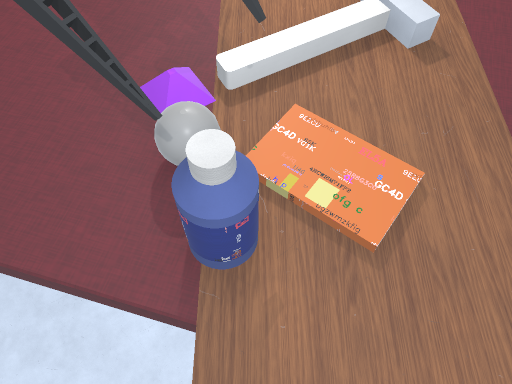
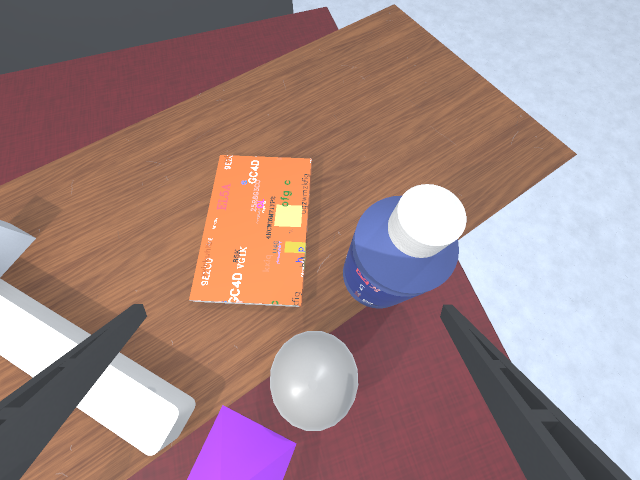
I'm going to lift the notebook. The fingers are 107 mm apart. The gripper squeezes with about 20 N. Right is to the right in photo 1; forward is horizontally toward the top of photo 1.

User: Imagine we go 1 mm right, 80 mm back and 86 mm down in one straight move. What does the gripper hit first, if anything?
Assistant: Nothing
